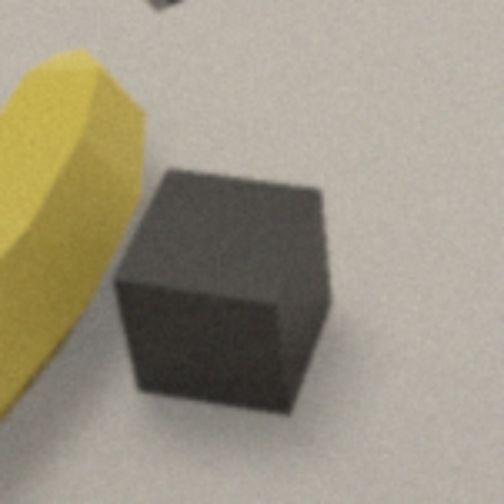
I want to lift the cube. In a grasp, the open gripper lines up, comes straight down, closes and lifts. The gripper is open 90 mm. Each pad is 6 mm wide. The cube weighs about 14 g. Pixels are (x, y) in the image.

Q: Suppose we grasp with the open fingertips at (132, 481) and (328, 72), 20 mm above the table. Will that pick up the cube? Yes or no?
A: Yes
